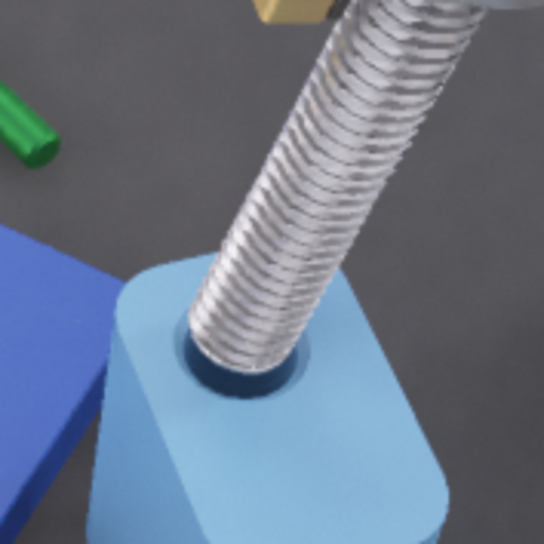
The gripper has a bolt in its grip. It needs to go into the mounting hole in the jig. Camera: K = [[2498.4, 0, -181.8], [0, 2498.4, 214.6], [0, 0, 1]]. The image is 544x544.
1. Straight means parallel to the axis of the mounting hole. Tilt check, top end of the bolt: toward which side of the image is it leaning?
Right
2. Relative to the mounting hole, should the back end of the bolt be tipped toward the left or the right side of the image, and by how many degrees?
Toward the left side, 11 degrees
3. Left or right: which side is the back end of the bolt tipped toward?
Right
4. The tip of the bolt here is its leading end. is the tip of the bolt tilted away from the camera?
no
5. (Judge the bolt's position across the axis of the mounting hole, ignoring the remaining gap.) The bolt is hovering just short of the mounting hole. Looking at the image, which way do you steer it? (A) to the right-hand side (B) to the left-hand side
A
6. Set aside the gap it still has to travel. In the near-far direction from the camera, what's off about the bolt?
It's too near the camera.
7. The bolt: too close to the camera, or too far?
Too close
